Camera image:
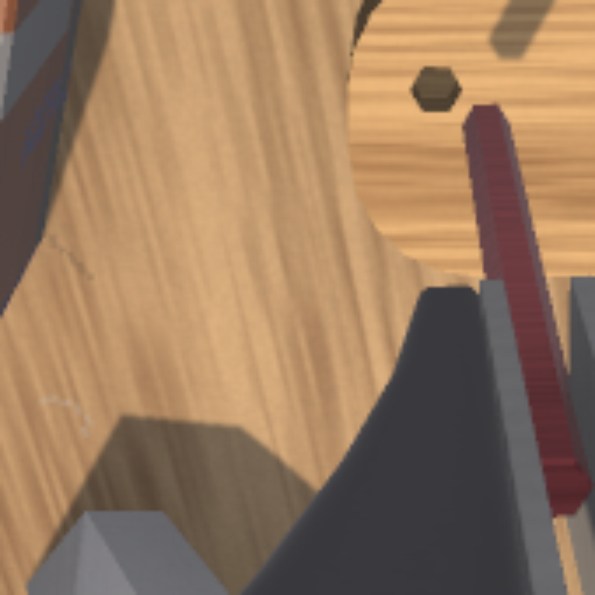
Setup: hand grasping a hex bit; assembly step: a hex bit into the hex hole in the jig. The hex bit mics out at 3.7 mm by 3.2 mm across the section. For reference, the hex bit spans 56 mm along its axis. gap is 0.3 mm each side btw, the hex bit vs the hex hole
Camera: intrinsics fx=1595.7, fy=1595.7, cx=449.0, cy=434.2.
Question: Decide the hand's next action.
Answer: Shift the hex bit 4 mm left and 1 mm towards the camera. Then push it straight in.
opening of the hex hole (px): (436, 90)
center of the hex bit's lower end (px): (485, 123)
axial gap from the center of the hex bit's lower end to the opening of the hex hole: 8 mm
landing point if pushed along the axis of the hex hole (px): (480, 94)
